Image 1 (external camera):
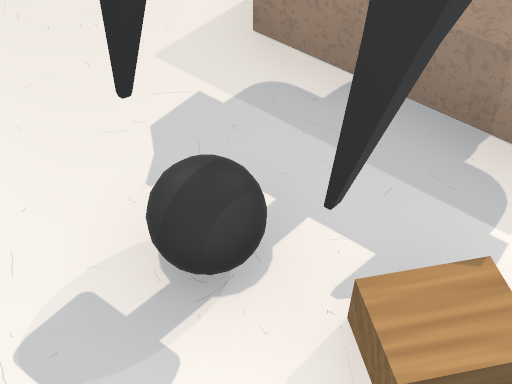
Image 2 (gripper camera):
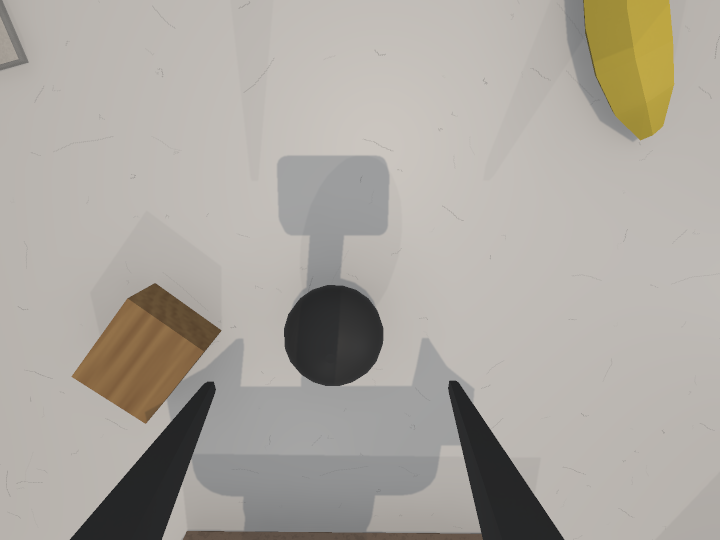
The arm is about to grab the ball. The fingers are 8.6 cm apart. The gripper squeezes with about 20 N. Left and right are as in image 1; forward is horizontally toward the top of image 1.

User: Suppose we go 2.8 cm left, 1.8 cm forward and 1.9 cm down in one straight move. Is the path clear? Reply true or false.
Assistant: false
